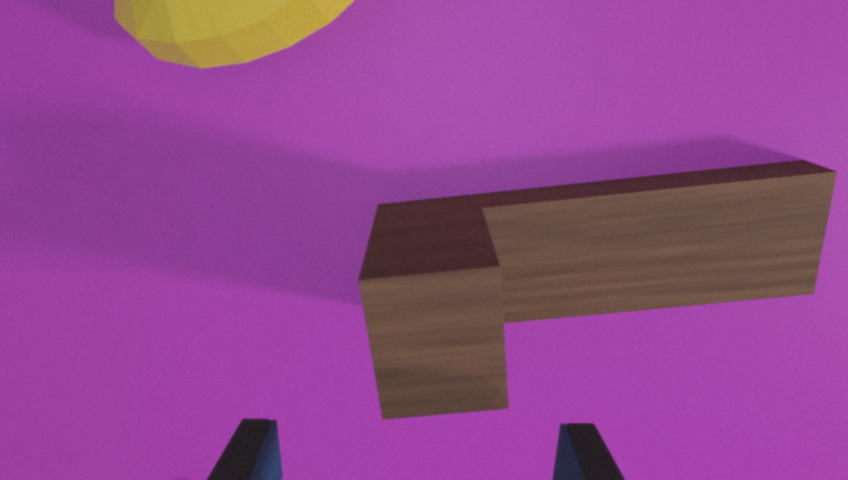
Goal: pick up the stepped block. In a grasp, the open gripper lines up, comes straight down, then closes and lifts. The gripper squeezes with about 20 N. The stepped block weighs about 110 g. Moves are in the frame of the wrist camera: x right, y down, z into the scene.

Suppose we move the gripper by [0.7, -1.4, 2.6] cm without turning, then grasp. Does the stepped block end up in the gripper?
Yes

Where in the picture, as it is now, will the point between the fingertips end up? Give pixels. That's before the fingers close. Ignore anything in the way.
[442, 371]

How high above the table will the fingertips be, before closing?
4.2 cm

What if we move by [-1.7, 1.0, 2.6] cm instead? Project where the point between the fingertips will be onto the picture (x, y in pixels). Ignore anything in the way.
[364, 449]

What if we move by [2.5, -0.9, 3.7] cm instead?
[495, 380]
